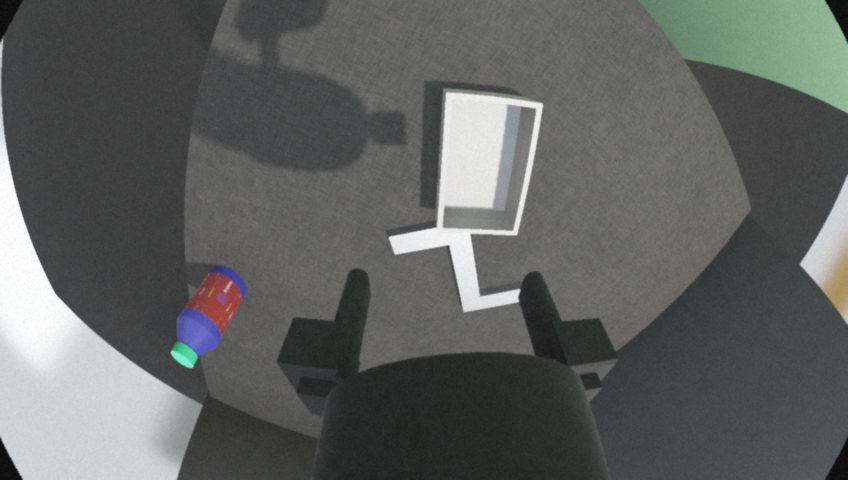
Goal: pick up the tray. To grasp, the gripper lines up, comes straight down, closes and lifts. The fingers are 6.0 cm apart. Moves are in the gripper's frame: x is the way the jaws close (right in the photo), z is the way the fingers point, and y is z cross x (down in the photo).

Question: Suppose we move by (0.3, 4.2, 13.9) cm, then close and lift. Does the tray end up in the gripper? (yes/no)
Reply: no

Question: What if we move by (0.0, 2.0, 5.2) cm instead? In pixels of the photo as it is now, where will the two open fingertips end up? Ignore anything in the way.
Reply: (387, 248) and (490, 250)

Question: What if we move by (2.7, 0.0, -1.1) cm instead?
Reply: (439, 308) and (586, 303)

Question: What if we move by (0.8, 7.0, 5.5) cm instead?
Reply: (402, 304) and (488, 304)

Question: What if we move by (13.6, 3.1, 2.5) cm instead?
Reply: (610, 291) and (670, 286)

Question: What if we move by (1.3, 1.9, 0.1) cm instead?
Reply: (403, 314) and (535, 313)

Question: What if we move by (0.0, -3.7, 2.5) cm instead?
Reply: (373, 172) and (521, 177)
